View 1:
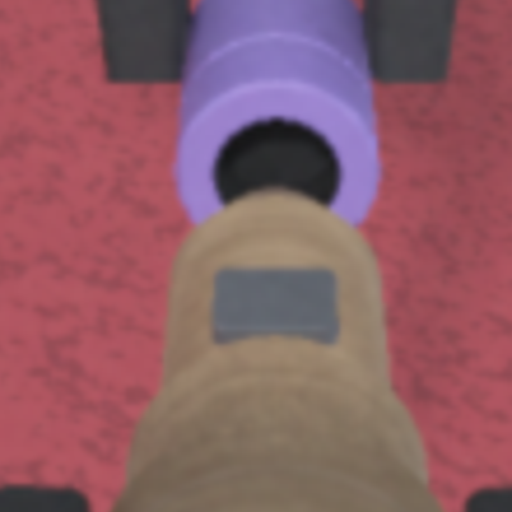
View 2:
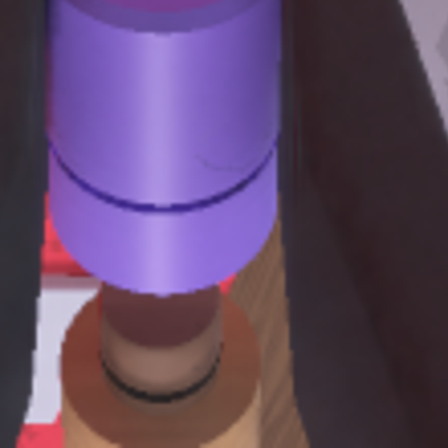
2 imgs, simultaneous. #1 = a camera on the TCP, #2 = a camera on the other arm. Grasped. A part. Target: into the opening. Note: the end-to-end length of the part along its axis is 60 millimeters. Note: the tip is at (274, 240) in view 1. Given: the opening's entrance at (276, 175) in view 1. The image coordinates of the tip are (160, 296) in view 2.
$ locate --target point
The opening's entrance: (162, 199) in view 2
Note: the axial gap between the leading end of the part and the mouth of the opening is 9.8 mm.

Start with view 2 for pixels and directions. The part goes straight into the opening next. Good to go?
Yes. It's lined up and straight, so push it straight in.
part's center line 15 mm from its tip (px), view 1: (275, 355)
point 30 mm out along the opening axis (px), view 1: (278, 401)
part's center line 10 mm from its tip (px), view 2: (160, 387)
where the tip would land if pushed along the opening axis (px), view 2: (159, 199)
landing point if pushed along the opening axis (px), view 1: (274, 174)
